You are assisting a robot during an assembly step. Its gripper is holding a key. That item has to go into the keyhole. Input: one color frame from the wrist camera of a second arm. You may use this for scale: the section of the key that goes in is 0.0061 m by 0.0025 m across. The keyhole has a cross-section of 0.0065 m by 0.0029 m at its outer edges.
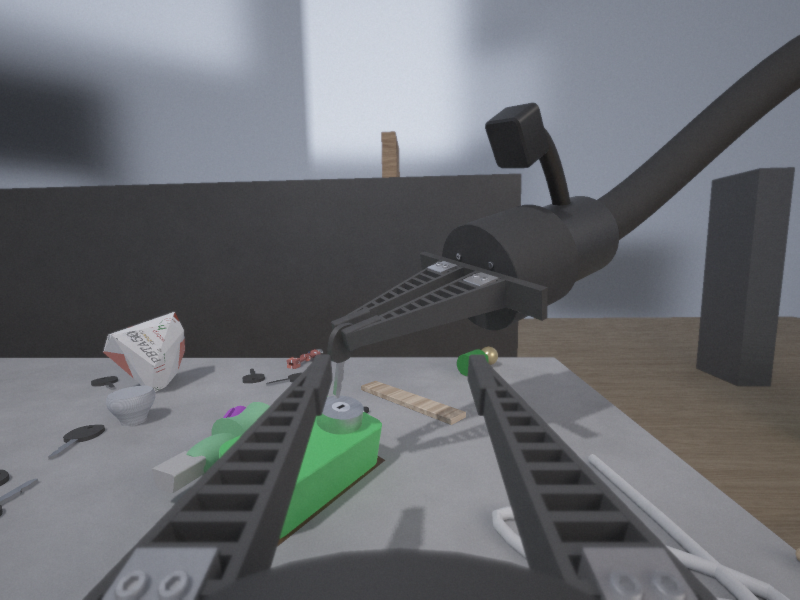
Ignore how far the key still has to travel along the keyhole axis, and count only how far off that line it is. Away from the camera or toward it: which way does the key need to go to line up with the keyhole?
away
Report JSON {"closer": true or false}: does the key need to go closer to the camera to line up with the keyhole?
{"closer": false}
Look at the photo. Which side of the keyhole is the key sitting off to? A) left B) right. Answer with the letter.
A
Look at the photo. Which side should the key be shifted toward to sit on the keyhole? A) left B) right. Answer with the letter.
B
